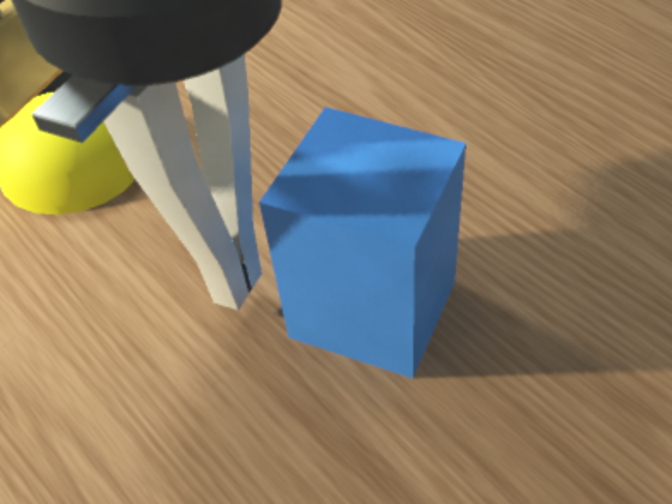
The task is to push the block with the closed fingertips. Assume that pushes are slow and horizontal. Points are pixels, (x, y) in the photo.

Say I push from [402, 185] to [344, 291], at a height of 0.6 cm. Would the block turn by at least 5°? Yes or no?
Yes
